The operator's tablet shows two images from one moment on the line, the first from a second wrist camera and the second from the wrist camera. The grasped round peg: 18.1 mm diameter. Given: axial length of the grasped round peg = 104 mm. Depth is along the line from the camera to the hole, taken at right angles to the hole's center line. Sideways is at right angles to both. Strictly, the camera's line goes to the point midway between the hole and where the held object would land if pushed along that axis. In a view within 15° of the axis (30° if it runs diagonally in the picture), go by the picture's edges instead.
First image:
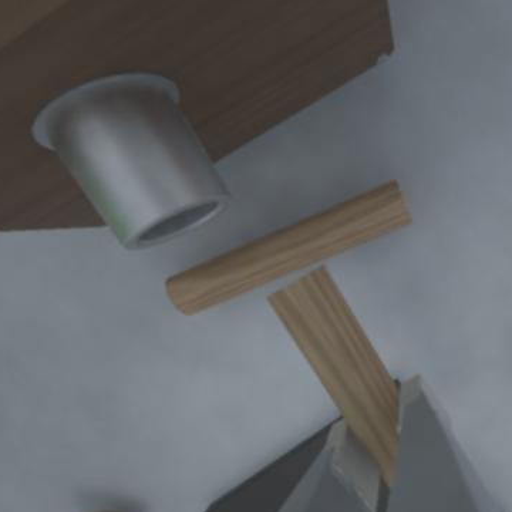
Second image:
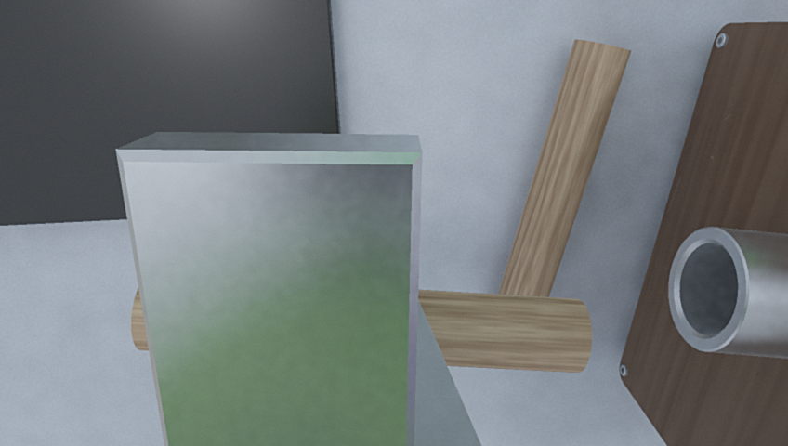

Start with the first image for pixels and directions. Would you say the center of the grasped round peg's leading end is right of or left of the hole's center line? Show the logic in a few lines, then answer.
Tip at (295, 280), hole at (181, 223)
Gap along the axis ≈ 25.6 mm
Pushed straight in, it lands at (242, 191)
Its miss has a component of 69.0 px right
Scale that way ≈ 4.02 px/mm
Offset = 69.0 / 4.02 = 17.2 mm
So: Right
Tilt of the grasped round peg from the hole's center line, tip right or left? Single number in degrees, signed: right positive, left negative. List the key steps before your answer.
Tip at (295, 280)
50 mm back along its center line: (385, 426)
If it were straight, that would be at (382, 427)
The difference has a component of 4.0 px right
At about 3.32 px/mm, that's 4.0 / 3.32 = 1.2 mm
Its back end leans asin(1.2 / 50) = 1° that way, so its tip points left
So: -1
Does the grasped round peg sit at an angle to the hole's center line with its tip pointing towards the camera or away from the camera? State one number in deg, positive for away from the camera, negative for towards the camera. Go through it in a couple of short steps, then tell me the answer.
If it were straight, the grasped round peg would be seen about 90° from end-on
It's seen about 90° from end-on
Its back end leans 90 - 90 = 0°
So: 0
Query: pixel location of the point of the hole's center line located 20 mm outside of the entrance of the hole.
(226, 293)
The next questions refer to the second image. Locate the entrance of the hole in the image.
(703, 288)
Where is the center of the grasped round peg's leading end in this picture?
(576, 335)
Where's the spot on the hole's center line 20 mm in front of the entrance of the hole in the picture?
(621, 280)
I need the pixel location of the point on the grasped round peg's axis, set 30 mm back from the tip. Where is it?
(457, 328)
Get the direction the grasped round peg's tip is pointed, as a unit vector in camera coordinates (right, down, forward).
[1.00, 0.07, 0.06]
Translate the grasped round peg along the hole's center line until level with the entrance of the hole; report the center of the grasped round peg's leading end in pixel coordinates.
(675, 343)
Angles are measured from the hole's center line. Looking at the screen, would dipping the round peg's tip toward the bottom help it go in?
Yes
